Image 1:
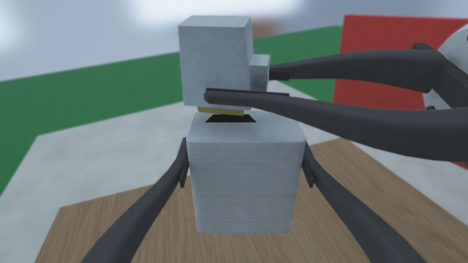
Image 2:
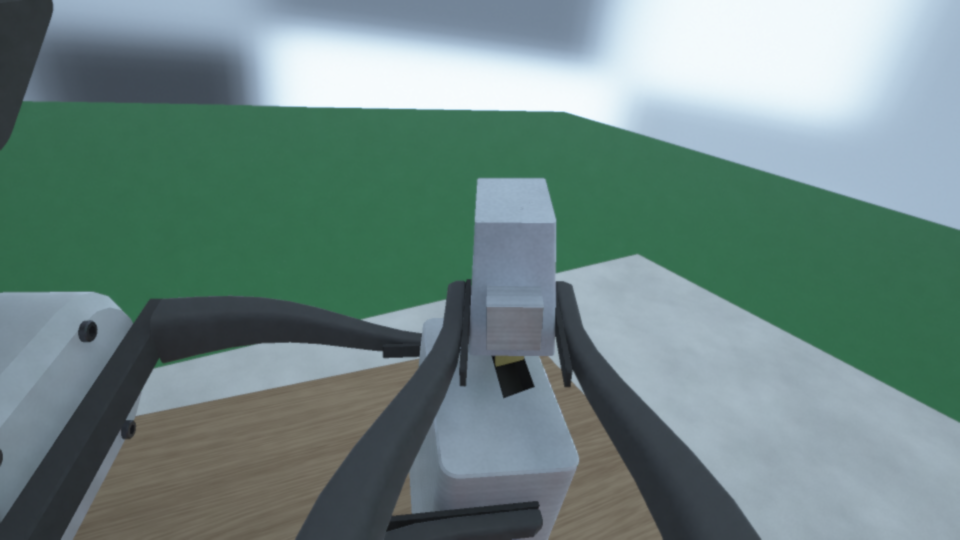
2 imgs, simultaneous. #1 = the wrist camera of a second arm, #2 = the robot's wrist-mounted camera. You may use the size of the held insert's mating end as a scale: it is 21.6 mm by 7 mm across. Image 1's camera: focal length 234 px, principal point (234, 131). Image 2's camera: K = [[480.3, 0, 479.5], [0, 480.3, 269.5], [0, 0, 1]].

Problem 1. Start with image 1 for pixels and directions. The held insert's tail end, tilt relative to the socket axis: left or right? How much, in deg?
left, 2°
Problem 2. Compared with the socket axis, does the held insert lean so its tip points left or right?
right
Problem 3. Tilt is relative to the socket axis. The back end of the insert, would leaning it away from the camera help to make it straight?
Yes
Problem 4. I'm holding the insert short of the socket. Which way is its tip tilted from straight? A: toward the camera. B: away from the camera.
B
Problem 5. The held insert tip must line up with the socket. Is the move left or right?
right
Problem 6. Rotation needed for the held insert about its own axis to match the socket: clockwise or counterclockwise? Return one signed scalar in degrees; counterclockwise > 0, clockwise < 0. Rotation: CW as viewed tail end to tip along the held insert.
+11
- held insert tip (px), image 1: (222, 109)
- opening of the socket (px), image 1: (230, 118)
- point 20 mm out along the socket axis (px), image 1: (230, 77)
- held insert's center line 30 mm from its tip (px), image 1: (217, 45)
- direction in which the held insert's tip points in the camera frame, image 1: [0.03, 0.78, 0.62]
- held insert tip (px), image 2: (508, 338)
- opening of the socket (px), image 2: (509, 362)
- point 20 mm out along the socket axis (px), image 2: (525, 298)
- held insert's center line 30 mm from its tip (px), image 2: (512, 235)
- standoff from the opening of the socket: 0.0044 m
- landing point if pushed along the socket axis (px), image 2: (505, 351)
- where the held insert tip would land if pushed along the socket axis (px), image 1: (222, 118)
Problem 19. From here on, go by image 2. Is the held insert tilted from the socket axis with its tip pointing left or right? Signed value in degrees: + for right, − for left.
+9
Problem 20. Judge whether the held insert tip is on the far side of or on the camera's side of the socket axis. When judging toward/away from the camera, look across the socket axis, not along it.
far side
